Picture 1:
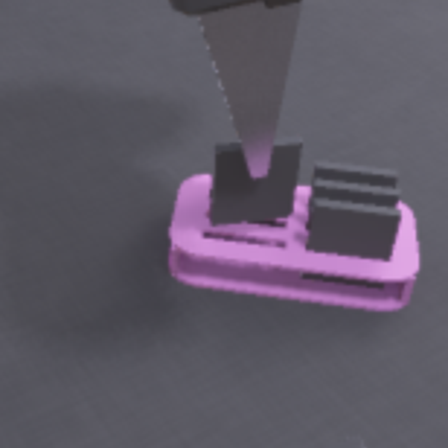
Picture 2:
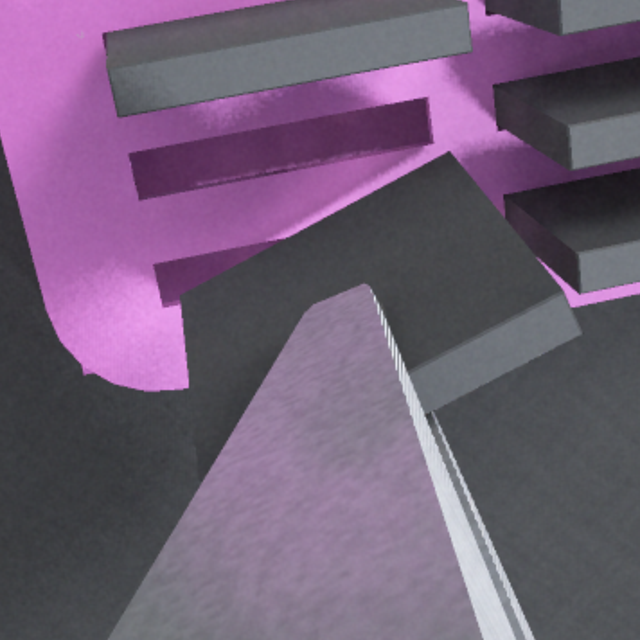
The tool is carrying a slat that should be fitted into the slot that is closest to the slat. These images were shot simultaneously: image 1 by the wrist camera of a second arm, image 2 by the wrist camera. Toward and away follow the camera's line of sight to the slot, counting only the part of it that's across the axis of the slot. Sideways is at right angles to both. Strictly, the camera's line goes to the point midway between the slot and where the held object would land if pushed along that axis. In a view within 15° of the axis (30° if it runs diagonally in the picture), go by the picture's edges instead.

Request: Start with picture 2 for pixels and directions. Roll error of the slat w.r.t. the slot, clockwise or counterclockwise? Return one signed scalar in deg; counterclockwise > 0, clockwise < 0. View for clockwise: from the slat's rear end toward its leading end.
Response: +19

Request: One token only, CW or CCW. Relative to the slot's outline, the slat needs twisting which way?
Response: CW

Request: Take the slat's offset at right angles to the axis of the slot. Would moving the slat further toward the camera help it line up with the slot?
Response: No

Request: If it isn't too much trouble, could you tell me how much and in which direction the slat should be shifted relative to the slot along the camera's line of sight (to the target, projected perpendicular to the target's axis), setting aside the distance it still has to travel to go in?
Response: 3.1 mm away from the camera

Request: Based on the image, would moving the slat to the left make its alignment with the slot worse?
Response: No

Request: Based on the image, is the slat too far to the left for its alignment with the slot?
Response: No

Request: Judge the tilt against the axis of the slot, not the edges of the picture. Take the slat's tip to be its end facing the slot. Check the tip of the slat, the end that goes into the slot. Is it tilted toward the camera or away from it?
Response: Toward the camera

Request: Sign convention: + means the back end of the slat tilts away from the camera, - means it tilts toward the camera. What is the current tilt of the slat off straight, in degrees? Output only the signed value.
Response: +4

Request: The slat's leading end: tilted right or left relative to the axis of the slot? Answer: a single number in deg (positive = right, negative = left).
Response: +3

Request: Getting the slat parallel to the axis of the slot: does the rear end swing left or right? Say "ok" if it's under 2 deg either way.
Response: right
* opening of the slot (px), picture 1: x=244, y=238
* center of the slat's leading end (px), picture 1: x=250, y=218
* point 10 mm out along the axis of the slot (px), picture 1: x=246, y=218
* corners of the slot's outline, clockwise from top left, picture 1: x=202, y=229, x=286, y=240, x=286, y=248, x=201, y=237
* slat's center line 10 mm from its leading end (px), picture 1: x=252, y=198
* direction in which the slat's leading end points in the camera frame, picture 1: [-0.01, 0.76, 0.65]
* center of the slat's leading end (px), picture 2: x=322, y=239
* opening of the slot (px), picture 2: x=302, y=257
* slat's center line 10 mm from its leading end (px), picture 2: x=337, y=276
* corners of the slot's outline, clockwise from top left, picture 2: x=152, y=264, x=441, y=206, x=446, y=250, x=162, y=308
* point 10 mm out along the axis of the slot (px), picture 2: x=316, y=285
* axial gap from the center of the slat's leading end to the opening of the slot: 7.3 mm
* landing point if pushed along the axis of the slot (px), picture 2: x=311, y=221
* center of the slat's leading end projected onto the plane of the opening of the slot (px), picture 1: x=248, y=233

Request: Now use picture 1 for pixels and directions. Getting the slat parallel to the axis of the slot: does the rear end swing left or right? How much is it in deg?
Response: 2 deg right

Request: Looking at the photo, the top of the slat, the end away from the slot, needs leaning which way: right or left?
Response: right
